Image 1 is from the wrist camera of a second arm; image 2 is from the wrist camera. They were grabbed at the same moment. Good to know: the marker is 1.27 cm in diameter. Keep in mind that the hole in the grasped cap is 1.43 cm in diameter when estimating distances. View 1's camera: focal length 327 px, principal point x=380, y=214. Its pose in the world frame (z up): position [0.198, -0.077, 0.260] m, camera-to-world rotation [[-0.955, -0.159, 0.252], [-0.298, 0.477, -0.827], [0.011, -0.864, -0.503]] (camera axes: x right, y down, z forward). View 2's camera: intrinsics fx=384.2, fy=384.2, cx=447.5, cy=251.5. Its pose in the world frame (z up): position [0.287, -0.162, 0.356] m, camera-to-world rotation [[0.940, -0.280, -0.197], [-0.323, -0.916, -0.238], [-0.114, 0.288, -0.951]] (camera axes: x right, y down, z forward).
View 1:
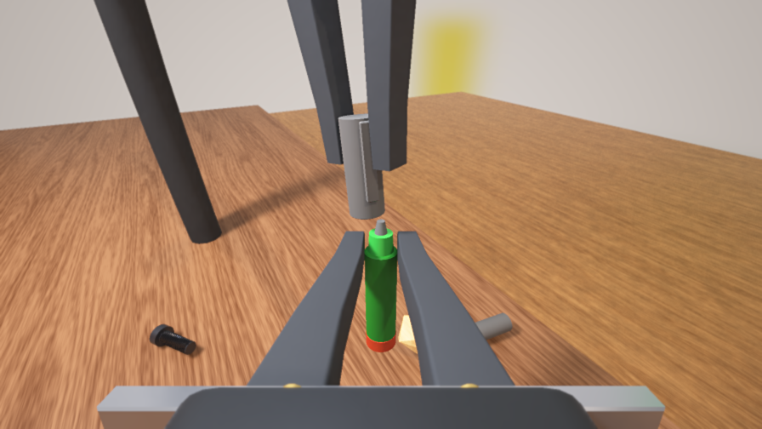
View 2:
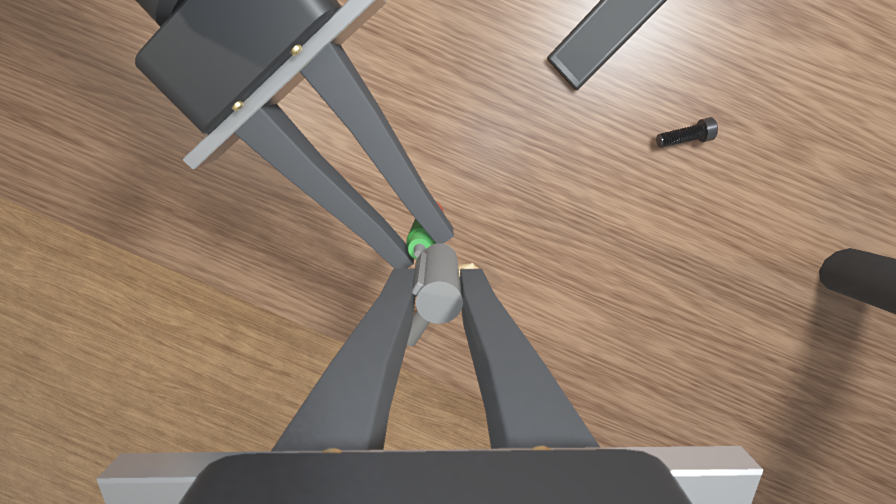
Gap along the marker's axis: 0.8 mm
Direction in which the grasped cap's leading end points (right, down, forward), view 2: [-0.02, -0.33, 0.94]
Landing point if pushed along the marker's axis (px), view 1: x=367, y=213
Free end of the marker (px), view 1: x=380, y=221
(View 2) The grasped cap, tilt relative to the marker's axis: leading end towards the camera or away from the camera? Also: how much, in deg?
3 degrees away
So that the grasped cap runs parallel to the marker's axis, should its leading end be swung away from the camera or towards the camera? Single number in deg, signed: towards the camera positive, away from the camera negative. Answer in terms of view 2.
3
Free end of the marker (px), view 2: x=418, y=254
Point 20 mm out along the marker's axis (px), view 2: x=413, y=270
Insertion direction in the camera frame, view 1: [0.00, 0.91, 0.41]
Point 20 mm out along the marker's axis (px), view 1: x=380, y=180
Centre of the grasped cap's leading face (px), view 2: x=439, y=260
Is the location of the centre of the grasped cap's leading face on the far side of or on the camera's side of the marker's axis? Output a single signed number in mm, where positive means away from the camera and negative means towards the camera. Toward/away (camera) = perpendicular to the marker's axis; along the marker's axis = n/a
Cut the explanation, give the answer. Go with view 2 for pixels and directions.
0.3
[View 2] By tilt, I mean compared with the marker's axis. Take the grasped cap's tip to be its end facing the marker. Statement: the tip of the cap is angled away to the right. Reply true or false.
false
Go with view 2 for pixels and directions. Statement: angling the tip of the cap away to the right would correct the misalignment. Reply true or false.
true
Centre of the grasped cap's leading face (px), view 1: x=367, y=212
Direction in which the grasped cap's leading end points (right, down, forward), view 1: [0.07, 0.91, 0.40]
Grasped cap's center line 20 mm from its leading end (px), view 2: x=439, y=276
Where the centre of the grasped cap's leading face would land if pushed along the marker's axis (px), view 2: x=439, y=259
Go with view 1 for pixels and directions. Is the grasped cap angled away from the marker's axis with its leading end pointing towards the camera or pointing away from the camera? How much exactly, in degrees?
0 degrees
